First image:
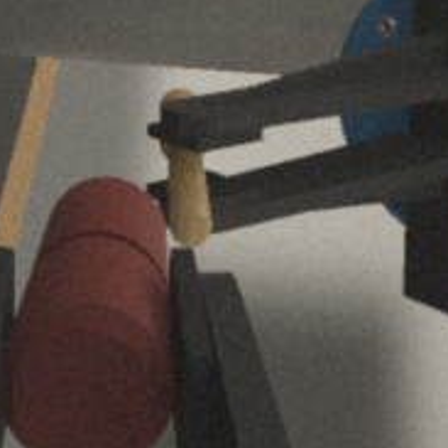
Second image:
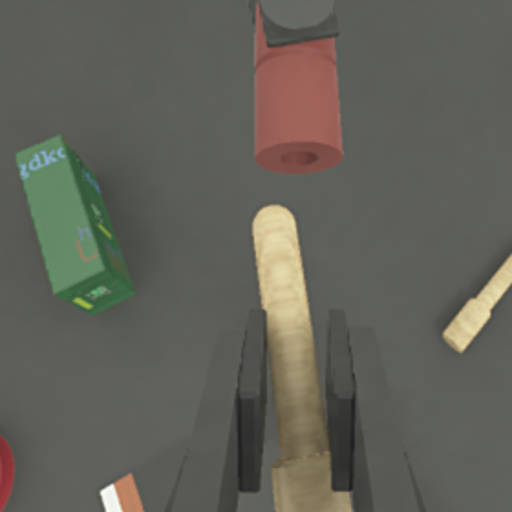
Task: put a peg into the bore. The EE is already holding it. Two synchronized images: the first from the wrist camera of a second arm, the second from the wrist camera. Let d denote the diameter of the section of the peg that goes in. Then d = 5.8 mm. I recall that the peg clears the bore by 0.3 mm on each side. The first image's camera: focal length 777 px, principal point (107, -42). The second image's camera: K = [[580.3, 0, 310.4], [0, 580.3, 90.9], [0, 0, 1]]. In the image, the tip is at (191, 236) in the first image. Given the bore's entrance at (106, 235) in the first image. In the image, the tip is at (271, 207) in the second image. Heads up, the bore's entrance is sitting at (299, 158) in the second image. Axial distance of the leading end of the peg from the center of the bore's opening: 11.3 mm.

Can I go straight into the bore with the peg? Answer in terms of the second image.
No. Swing the peg's back end 7 deg left, pivoting on its tip. Shift the peg 4 mm right and 11 mm farther from the camera. Then slide it straight in.
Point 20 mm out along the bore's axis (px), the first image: (114, 179)
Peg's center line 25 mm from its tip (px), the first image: (184, 156)
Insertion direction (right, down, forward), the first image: [-0.06, 0.06, -1.00]
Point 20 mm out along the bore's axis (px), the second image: (303, 284)
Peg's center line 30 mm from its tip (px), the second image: (306, 457)
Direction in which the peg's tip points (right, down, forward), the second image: [-0.17, -0.87, 0.46]
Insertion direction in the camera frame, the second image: [-0.04, -0.88, 0.47]
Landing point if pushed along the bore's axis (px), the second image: (270, 132)
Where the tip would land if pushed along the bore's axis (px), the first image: (196, 275)
